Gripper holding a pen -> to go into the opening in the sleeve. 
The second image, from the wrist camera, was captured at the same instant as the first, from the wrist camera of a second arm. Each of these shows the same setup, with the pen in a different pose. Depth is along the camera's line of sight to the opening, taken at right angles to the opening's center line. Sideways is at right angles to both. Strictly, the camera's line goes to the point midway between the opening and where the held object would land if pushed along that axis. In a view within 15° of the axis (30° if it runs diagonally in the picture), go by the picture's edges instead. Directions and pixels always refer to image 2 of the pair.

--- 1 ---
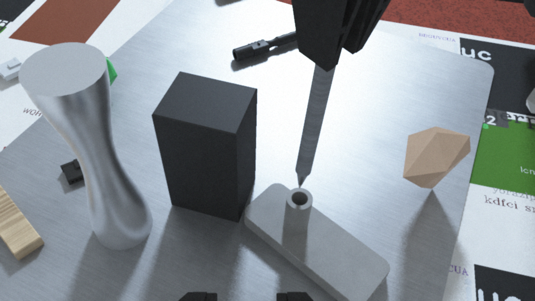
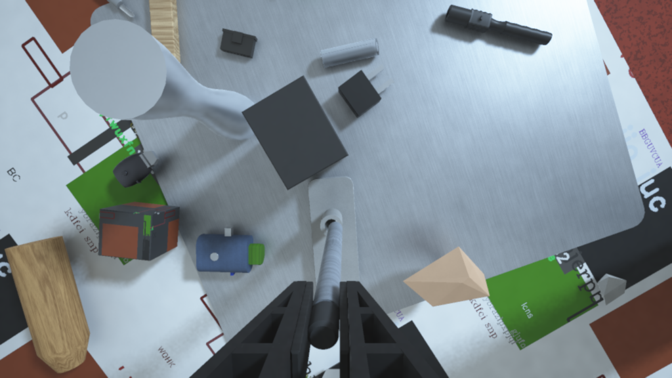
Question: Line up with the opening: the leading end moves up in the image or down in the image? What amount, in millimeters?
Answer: 4 mm down

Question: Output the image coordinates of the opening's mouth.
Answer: [331, 225]

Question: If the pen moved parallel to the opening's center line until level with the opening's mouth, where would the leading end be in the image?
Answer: [336, 220]

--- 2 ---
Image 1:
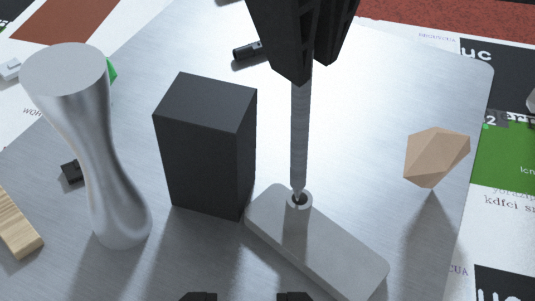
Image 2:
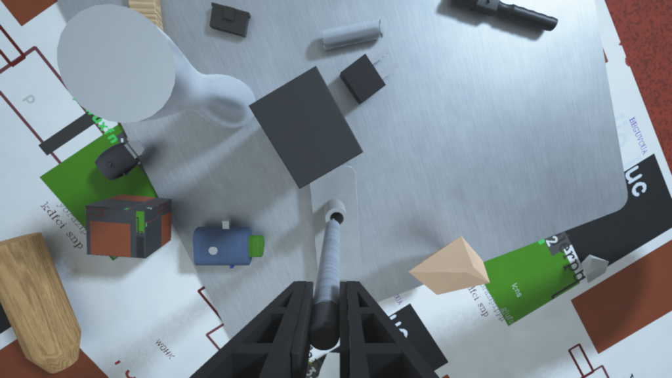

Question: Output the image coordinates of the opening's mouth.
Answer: [336, 218]

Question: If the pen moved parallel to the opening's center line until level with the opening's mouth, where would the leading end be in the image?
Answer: [333, 219]

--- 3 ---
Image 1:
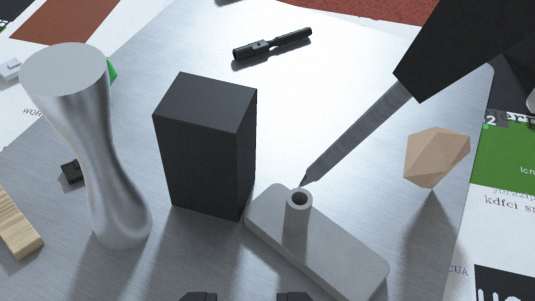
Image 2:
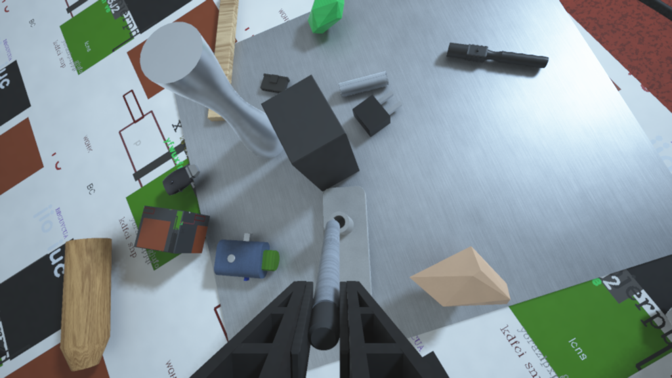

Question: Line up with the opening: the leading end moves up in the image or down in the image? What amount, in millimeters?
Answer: 1 mm down

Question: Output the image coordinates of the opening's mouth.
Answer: [338, 222]

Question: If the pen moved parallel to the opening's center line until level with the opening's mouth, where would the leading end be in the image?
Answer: [336, 220]

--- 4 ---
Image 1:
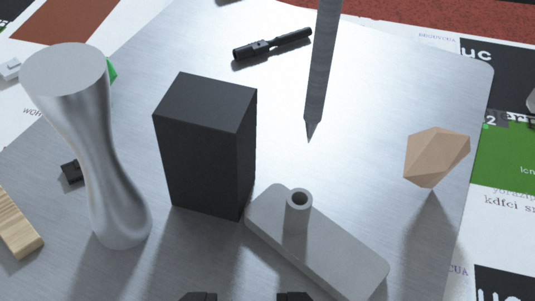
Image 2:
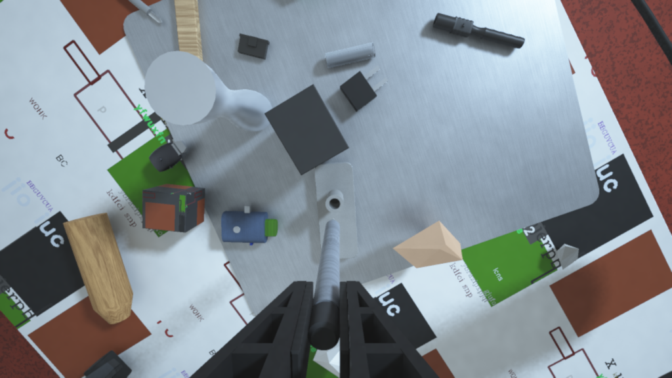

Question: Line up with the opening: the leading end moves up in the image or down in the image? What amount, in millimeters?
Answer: 0 mm

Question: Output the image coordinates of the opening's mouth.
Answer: [334, 203]

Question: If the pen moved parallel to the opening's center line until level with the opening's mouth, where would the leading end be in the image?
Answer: [334, 203]

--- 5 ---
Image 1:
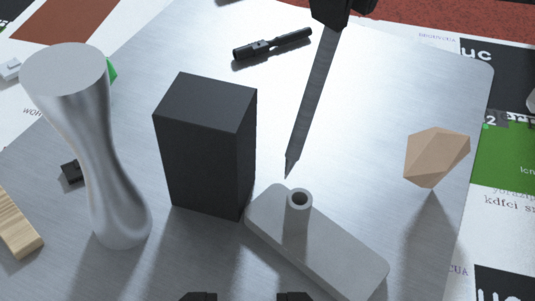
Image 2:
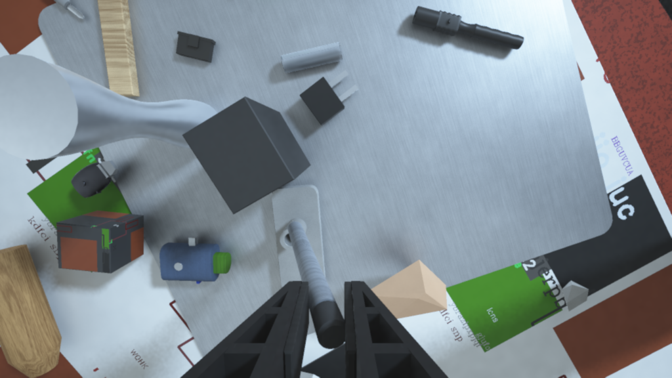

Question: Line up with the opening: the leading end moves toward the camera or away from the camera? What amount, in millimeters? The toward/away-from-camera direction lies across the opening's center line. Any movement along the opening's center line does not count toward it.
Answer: 13 mm away

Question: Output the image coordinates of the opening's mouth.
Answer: [290, 239]

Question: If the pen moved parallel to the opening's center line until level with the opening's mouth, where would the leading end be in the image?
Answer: [293, 219]

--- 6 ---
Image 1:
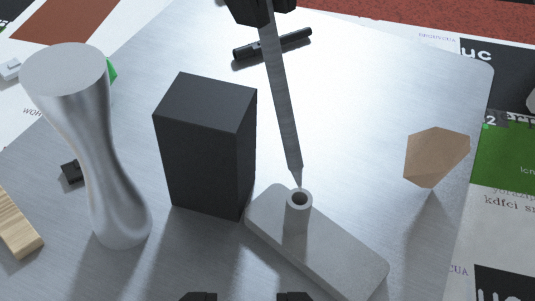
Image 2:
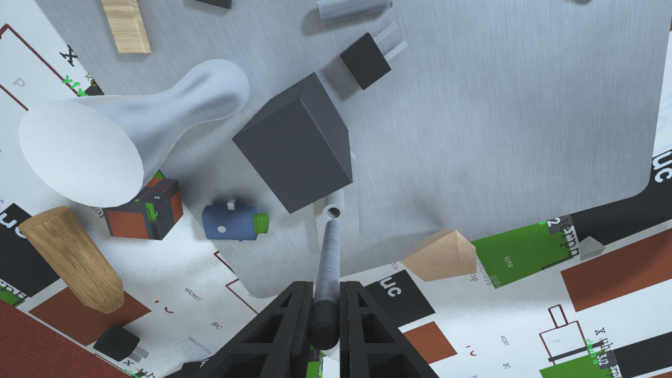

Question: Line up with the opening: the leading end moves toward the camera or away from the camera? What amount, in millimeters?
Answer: 0 mm

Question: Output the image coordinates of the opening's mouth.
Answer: [333, 213]

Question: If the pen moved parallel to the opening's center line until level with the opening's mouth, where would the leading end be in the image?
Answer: [333, 213]
